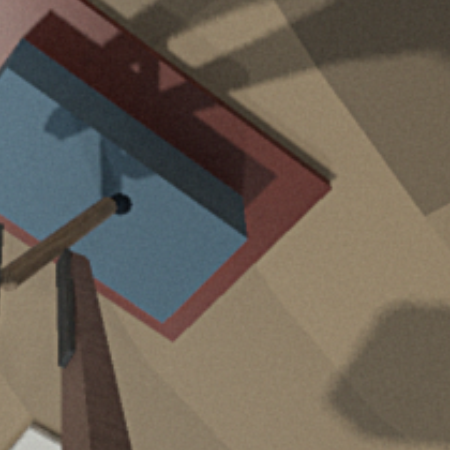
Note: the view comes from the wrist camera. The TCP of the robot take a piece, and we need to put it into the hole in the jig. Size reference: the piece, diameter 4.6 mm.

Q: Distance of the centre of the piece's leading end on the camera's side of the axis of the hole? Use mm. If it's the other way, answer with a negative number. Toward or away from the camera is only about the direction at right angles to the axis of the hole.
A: 0
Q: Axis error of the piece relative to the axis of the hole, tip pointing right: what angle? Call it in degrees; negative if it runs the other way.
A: 21
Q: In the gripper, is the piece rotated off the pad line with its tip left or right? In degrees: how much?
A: 30° right
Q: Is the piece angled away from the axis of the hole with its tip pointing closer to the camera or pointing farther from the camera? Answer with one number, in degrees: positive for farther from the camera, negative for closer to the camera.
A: 7
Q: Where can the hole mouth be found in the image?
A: [119, 204]
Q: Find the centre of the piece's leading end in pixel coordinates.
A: [107, 206]
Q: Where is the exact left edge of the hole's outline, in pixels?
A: [107, 202]
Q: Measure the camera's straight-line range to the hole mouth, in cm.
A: 20.9 cm
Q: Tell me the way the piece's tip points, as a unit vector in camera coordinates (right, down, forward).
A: [0.46, -0.31, 0.83]
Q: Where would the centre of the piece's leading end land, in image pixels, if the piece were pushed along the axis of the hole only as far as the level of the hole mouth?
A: [108, 201]
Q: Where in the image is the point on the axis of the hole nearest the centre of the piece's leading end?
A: [119, 209]
